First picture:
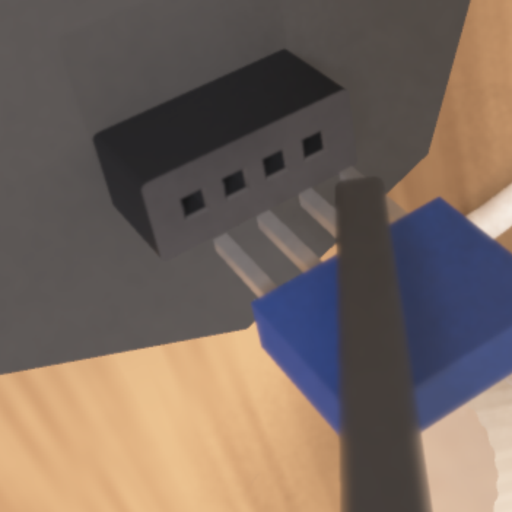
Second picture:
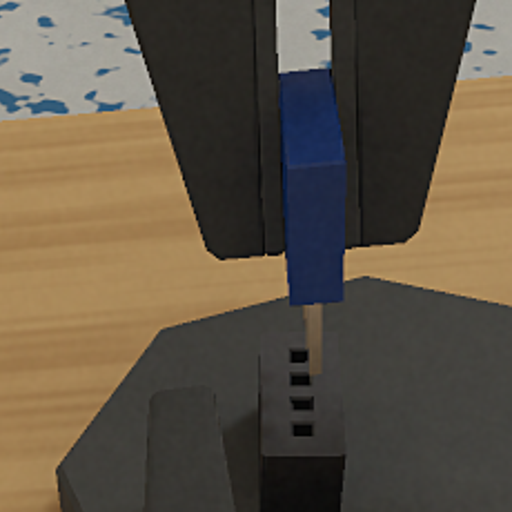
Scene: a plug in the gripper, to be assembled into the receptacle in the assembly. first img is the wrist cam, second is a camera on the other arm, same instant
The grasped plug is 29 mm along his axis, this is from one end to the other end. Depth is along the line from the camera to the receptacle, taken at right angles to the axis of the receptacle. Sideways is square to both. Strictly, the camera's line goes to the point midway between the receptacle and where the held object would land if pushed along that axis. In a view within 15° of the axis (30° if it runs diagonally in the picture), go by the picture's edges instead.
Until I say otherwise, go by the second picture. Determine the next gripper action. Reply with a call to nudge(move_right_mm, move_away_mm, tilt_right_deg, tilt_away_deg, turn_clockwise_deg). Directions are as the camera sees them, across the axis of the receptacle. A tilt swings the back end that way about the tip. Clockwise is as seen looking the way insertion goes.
nudge(-0.8, -1.3, 3, 0, 2)
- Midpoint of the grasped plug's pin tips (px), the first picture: (285, 207)
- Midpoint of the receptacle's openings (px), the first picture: (256, 174)
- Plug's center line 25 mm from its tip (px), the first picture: (441, 355)
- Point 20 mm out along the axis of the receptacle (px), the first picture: (364, 267)
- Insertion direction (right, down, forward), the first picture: [-0.52, -0.48, 0.71]
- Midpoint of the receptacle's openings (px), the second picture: (301, 391)
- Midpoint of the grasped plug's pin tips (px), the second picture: (310, 333)
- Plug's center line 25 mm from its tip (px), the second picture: (310, 144)
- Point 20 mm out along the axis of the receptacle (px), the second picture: (309, 255)
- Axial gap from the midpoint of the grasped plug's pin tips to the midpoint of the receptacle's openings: 8.0 mm
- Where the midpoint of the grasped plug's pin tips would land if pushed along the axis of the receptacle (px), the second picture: (307, 385)
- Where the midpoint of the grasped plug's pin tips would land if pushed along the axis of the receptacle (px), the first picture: (245, 172)

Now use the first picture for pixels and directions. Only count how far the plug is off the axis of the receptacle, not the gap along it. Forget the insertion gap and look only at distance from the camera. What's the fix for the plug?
Move it away from the camera.

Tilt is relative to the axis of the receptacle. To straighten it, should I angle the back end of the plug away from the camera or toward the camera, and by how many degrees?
Toward the camera, 3 degrees
